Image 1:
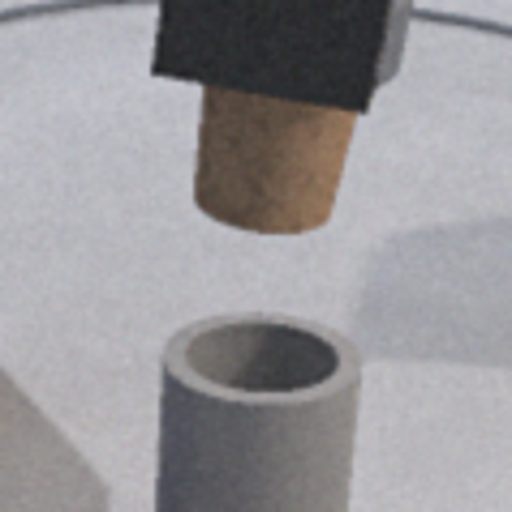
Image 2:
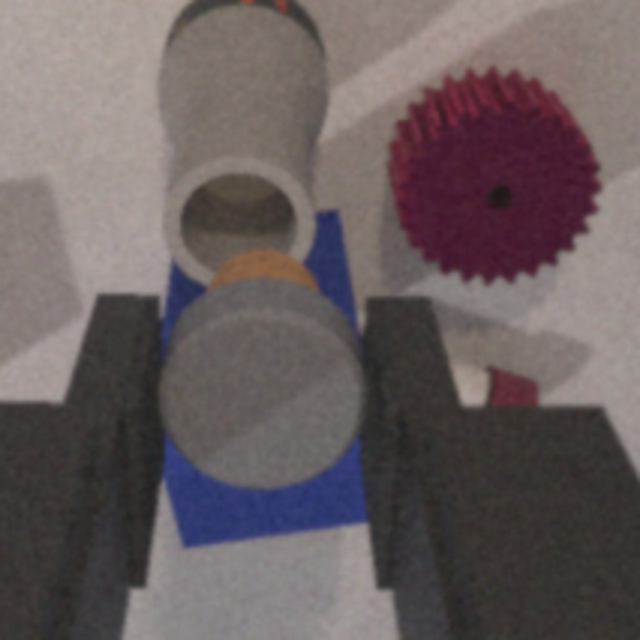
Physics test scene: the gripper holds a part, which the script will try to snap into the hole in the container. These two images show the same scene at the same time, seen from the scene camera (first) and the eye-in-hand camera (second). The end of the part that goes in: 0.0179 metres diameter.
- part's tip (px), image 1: (261, 204)
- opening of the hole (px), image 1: (262, 356)
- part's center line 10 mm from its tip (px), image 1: (275, 124)
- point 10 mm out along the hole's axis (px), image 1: (267, 282)
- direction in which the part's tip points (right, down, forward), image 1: [-0.08, 0.82, 0.56]
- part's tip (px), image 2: (263, 301)
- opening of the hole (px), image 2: (238, 226)
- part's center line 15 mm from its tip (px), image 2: (262, 351)
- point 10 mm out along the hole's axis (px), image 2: (237, 256)
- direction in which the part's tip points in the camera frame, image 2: [0.01, -0.37, 0.93]
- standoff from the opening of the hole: 21.8 mm
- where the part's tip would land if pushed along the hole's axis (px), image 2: (262, 231)
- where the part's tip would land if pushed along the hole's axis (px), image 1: (250, 370)
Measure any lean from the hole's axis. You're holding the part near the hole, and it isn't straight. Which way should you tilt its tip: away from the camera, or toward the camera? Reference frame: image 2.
toward
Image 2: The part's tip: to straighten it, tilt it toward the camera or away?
Toward, by 5°.
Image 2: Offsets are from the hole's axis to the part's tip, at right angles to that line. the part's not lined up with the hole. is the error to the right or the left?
to the right
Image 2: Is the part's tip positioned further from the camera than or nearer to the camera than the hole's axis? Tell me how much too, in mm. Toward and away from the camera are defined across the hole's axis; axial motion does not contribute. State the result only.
0.8 mm further
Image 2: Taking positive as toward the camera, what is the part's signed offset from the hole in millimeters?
-0.8 mm
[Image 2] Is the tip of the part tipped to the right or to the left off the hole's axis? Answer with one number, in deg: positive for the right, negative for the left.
0
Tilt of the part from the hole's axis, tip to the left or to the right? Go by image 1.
left
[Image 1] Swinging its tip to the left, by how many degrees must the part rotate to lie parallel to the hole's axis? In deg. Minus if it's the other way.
-5
